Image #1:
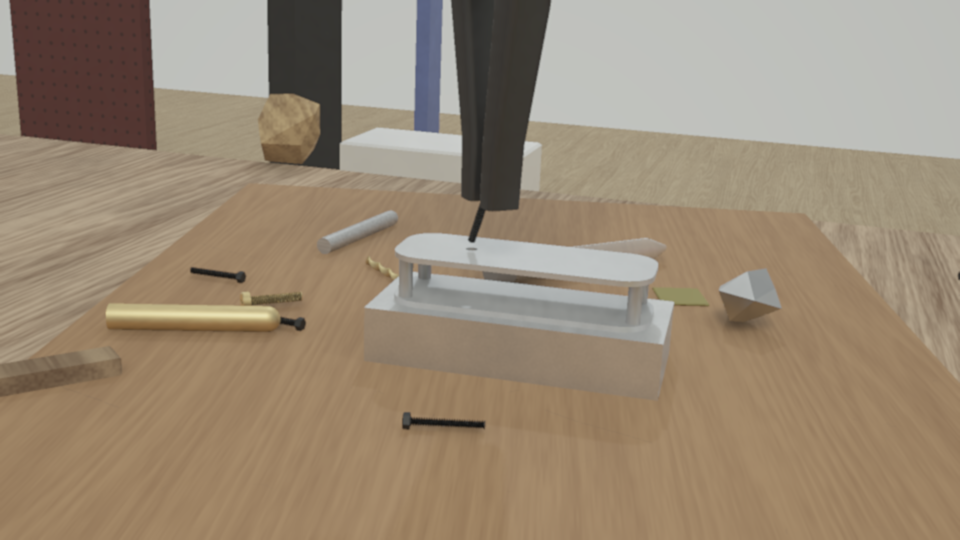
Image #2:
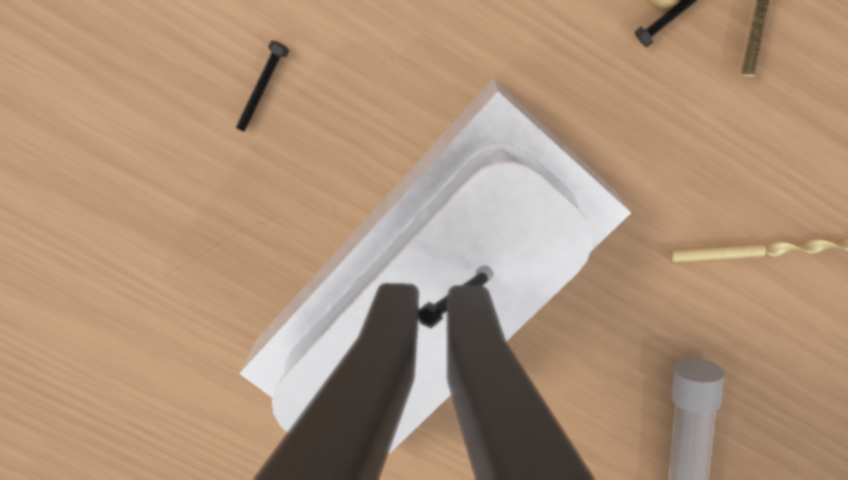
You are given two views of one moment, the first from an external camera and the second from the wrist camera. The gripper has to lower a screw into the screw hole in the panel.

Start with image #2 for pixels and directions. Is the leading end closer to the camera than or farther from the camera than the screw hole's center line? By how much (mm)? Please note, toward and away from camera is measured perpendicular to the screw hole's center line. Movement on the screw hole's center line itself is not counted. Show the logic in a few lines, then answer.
Image #2: leading end at (483,277), screw hole at (484,273)
Image #1: leading end at (471,240), screw hole at (471,249)
Let g be the gap along the axis, d the offset away from image #2's camera, and s the offset to the right in image #2
s ≈ -0.4 mm
In image #2 it looks 0.9 mm out along the axis: 0.39 g + 0.92 d = 0.9
In image #1 it looks 3.1 mm out along the axis: 0.96 g + 0.16 d + 0.23 s = 3.1
Solving: g = 3.4 mm, d = -0.5 mm
Answer: 0.5 mm closer

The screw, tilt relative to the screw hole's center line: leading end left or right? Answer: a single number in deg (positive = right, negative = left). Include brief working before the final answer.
Leading end at (483,277)
20 mm back along its center line: (439,308)
If it were straight, that would be at (487,315)
The difference has a component of 46.6 px left
At about 4.79 px/mm, that's 46.6 / 4.79 = 9.7 mm
Its rear end leans asin(9.7 / 20) = 29° that way, so its leading end points right
Answer: 29

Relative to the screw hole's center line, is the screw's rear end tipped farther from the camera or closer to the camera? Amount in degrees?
6 degrees closer
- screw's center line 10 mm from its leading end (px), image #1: (478,220)
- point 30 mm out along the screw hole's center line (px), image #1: (474,166)
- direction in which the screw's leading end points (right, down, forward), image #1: [-0.24, 0.69, 0.68]
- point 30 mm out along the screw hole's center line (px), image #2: (491,332)
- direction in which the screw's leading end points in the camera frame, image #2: [0.51, -0.28, 0.81]
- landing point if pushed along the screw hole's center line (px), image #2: (482,272)
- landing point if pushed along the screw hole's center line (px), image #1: (471,249)

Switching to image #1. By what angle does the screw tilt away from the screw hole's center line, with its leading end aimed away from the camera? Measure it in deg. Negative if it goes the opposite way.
27

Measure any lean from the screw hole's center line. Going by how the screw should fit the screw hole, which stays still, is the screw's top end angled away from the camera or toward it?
The top end is angled 27 degrees toward the camera.

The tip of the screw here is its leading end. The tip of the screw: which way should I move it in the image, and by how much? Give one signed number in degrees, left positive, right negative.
-12°

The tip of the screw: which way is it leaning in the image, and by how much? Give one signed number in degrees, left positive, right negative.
12°

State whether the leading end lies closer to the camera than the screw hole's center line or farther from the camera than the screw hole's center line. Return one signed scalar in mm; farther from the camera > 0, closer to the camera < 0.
-0.6
